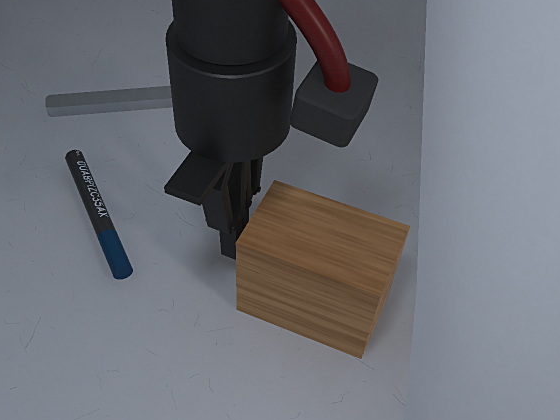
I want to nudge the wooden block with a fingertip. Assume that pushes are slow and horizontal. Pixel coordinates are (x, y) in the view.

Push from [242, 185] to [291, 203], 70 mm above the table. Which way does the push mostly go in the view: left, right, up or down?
right

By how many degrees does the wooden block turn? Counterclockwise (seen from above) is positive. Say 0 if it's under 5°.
-8
